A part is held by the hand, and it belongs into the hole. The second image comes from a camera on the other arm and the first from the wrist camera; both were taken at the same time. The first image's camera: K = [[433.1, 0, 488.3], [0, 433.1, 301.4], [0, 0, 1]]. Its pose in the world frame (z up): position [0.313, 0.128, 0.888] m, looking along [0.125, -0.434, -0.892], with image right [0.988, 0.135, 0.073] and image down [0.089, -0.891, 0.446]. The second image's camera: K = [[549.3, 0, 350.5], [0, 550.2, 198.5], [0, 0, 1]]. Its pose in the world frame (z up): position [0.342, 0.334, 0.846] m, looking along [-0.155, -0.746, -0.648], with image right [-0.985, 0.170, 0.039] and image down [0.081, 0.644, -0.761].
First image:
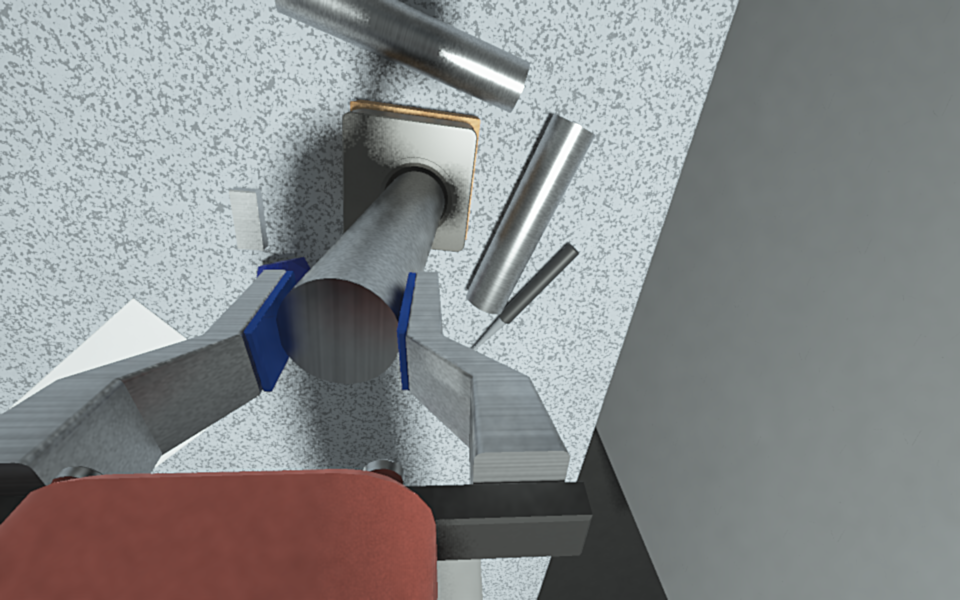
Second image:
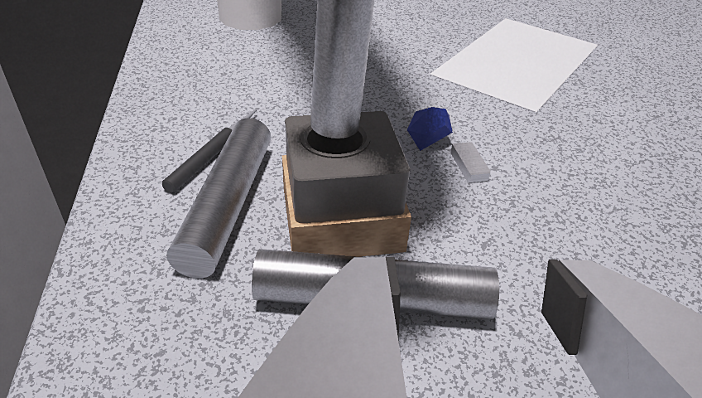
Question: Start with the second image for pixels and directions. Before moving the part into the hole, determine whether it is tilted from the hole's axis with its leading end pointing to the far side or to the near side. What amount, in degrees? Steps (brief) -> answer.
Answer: Leading end at (334, 124)
50 mm back along its center line: (342, 39)
If it were straight, that would be at (336, 40)
The difference has a component of 0.6 px to the far side
At about 0.85 px/mm, that's 0.6 / 0.85 = 0.7 mm
Its tail end leans asin(0.7 / 50) = 1° that way, so its leading end points to the near side
Answer: 1 degree to the near side

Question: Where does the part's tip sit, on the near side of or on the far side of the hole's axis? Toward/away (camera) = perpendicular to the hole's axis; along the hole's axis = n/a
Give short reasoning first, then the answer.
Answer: The second image: leading end at (334, 124), hole at (335, 135)
The first image: leading end at (416, 200), hole at (415, 199)
Let g be the gap along the axis, d the offset away from the second image's camera, and s the offset to the right in the second image
s ≈ -0.4 mm
In the second image it looks 6.1 mm out along the axis: 0.83 g + 0.56 d = 6.1
In the first image it looks 0.3 mm out along the axis: 0.24 g + 0.97 d + 0.08 s = 0.3
Solving: g = 8.5 mm, d = -1.8 mm
Answer: near side

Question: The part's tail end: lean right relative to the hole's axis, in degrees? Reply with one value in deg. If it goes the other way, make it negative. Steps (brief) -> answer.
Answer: Leading end at (334, 124)
50 mm back along its center line: (342, 39)
If it were straight, that would be at (336, 40)
The difference has a component of 5.7 px right
At about 1.99 px/mm, that's 5.7 / 1.99 = 2.9 mm
Its tail end leans asin(2.9 / 50) = 3° that way, so its leading end points left
Answer: +3

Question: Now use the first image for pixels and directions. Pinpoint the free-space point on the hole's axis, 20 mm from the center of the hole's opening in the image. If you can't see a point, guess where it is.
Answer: (412, 210)

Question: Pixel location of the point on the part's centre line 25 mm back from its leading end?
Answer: (408, 214)

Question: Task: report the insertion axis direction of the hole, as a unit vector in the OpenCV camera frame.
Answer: [-0.07, -0.45, 0.89]

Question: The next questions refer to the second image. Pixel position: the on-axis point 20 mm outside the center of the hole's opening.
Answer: (335, 105)

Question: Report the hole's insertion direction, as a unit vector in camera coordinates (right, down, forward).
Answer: [-0.04, 0.76, 0.65]

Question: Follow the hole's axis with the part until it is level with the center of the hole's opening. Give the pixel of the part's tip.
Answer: (334, 137)

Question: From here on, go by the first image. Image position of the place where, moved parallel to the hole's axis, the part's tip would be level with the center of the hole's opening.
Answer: (417, 196)
